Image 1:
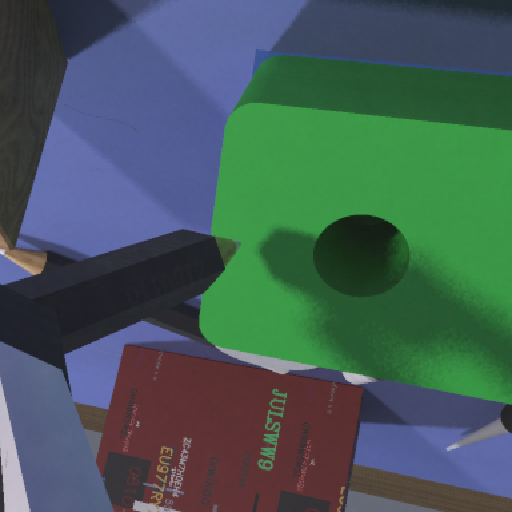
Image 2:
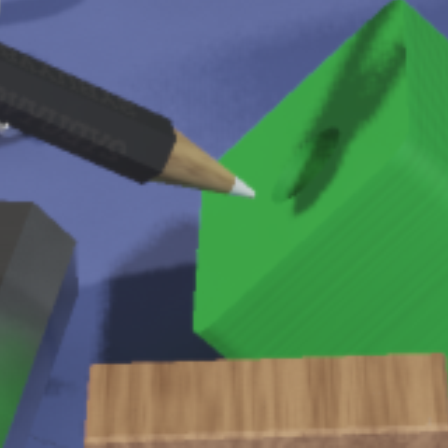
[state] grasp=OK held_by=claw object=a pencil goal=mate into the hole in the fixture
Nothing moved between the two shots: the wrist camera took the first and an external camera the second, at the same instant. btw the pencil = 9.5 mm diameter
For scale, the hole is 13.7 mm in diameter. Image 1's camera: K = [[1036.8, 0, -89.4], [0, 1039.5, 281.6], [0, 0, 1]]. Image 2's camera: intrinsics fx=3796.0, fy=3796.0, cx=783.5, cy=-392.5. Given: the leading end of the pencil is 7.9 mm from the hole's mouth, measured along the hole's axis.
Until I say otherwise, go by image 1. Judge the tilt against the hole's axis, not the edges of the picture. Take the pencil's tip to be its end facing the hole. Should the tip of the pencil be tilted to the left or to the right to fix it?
The tip should be tilted to the left.

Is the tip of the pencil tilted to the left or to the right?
The tip is tilted to the right.

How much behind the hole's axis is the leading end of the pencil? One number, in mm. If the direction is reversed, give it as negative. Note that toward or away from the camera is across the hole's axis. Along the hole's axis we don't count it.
-0.7

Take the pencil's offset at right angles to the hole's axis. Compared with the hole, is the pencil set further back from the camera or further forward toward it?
Further forward

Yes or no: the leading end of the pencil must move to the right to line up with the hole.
yes

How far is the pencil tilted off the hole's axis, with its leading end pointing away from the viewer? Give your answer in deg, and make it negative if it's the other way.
9
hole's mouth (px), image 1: (360, 256)
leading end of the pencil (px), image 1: (238, 244)
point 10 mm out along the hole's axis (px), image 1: (357, 282)
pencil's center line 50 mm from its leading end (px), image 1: (70, 307)
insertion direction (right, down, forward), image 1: [0.41, -0.39, 0.82]
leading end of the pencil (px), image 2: (253, 195)
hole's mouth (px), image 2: (305, 164)
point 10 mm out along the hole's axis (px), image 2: (255, 120)
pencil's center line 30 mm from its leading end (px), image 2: (71, 114)
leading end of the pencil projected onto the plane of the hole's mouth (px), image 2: (294, 231)
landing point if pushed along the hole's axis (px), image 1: (245, 226)

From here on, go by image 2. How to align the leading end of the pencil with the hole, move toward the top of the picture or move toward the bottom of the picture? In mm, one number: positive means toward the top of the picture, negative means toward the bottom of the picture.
7.9

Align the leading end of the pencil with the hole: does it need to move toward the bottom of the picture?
no
